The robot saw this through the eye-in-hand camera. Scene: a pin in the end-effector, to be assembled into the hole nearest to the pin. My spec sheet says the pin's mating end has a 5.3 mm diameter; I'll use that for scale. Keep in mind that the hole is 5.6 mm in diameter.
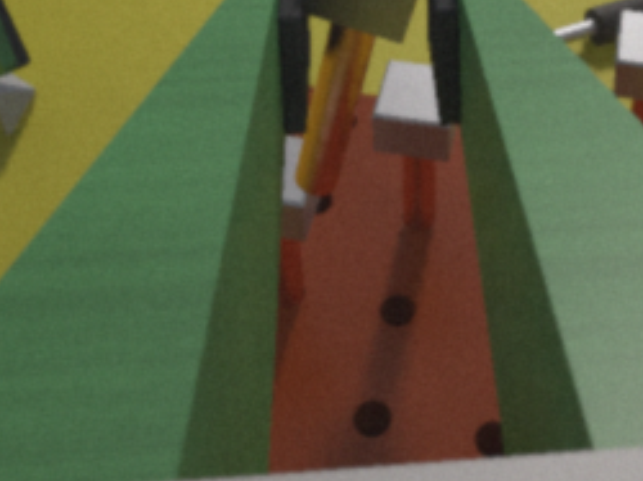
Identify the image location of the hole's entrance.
(372, 418)

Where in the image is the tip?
(316, 178)

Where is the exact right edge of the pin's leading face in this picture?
(338, 179)

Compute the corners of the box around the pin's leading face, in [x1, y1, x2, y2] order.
[294, 160, 337, 196]

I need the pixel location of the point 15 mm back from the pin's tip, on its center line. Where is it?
(337, 91)

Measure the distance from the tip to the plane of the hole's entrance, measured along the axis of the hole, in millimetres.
53.3 mm

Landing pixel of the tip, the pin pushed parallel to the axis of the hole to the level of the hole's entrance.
(335, 423)

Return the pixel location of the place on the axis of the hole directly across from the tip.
(359, 173)

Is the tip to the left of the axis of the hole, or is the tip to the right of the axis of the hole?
Left

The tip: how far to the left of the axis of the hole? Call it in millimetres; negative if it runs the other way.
5.2

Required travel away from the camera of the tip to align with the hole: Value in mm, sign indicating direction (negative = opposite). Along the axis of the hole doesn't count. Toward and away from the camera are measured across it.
0.1

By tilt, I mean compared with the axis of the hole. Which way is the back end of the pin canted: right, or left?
It's canted right.
